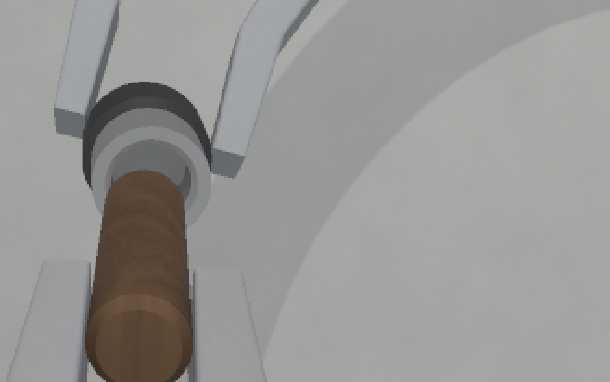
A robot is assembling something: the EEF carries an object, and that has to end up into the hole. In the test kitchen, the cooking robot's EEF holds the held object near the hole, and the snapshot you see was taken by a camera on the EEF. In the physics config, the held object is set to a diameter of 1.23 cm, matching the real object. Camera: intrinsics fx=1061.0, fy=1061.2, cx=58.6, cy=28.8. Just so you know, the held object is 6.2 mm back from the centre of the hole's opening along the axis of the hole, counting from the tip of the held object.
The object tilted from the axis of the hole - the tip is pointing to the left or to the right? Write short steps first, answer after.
Tip at (144, 205)
30 mm back along its center line: (141, 290)
If it were straight, that would be at (157, 291)
The difference has a component of 15.8 px to the left
At about 7.93 px/mm, that's 15.8 / 7.93 = 2.0 mm
Its rear end leans asin(2.0 / 30) = 4° that way, so its tip points to the right
=> Right
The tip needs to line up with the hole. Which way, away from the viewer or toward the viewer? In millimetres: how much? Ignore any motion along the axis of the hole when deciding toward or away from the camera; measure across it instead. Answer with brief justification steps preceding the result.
Tip at (144, 205), hole at (151, 184)
Gap along the axis ≈ 6.2 mm
Pushed straight in, it lands at (142, 191)
Its miss has a component of 5.5 px away from the viewer
Scale that way ≈ 5.96 px/mm
Offset = 5.5 / 5.96 = 0.9 mm
=> Toward, 0.9 mm
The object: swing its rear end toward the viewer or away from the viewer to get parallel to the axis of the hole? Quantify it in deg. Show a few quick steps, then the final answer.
Tip at (144, 205)
30 mm back along its center line: (141, 290)
If it were straight, that would be at (157, 291)
The difference has a component of 2.9 px toward the viewer
At about 7.38 px/mm, that's 2.9 / 7.38 = 0.4 mm
Its rear end leans asin(0.4 / 30) = 1° that way, so its tip points away from the viewer
=> Away, 1 deg
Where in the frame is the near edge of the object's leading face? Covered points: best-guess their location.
(139, 175)
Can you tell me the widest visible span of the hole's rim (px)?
81 px
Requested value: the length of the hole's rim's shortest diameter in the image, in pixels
76 px
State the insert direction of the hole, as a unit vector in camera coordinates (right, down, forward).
[0.03, -0.20, 0.98]
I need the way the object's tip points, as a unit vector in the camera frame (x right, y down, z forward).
[0.09, -0.20, 0.98]
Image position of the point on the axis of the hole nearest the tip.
(153, 197)
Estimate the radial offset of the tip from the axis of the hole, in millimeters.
1.8 mm
